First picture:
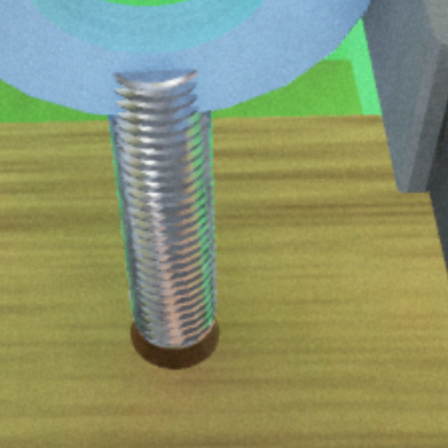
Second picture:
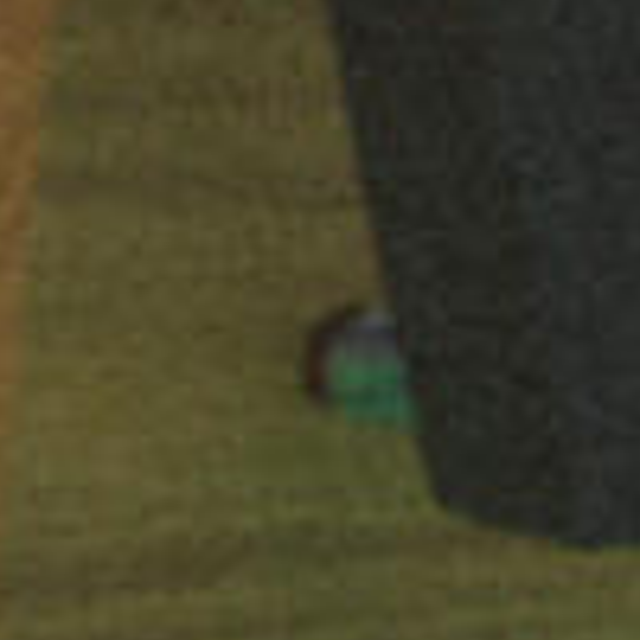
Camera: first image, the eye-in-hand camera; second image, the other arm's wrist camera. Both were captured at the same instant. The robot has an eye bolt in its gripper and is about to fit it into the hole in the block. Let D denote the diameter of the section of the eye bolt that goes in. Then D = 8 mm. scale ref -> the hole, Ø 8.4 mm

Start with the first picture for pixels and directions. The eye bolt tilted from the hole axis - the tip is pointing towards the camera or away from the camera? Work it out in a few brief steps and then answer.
If it were straight, the eye bolt would be seen about 40° from end-on
It's seen about 32° from end-on
Its rear end leans 40 - 32 = 8° towards the camera, so its tip points away from the camera
So: away
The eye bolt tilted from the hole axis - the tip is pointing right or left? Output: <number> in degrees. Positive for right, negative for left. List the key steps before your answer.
Tip at (174, 312)
30 mm back along its center line: (158, 90)
If it were straight, that would be at (167, 54)
The difference has a component of 9.9 px left
At about 13.2 px/mm, that's 9.9 / 13.2 = 0.8 mm
Its rear end leans asin(0.8 / 30) = 2° that way, so its tip points right
So: 2
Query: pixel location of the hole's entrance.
(174, 332)
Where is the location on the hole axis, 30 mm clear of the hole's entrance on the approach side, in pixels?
(168, 82)
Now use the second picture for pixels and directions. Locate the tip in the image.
(367, 368)
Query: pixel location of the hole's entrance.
(345, 358)
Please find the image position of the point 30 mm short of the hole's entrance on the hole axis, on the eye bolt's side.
(615, 465)
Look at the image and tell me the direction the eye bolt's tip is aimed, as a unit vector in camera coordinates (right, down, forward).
[-0.57, -0.11, 0.82]
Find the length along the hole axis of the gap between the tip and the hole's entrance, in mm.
2.7
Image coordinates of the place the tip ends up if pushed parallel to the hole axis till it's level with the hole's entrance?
(345, 359)
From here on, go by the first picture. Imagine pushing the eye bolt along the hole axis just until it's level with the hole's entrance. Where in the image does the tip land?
(174, 332)
